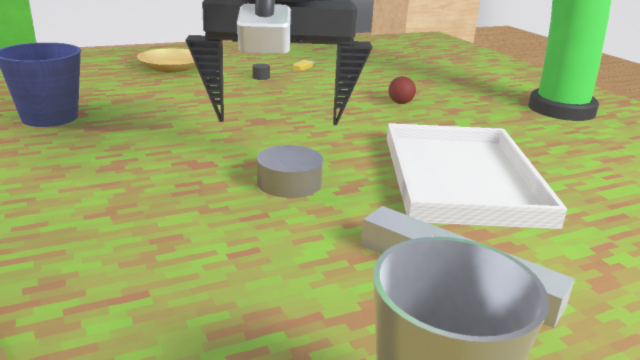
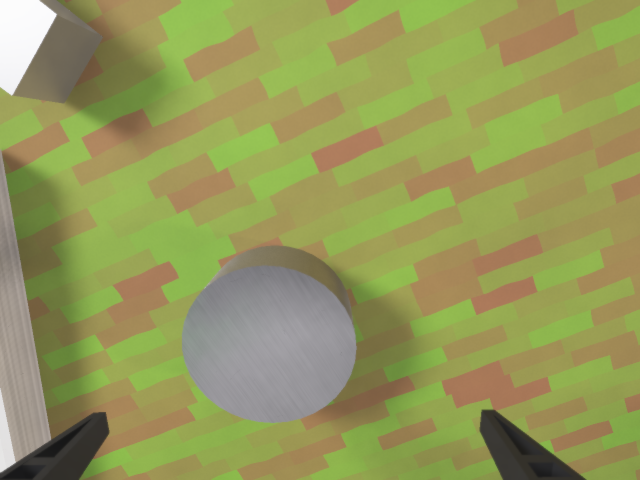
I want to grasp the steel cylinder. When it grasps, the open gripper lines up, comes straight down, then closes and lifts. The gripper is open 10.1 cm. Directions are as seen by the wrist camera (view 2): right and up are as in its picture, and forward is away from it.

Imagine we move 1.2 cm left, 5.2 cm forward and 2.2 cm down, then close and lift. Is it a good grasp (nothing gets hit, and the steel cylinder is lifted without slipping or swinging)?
No.

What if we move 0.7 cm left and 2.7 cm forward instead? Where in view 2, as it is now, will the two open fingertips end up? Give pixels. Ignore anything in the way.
(132, 384) and (427, 381)

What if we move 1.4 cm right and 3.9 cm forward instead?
(203, 371) and (472, 369)
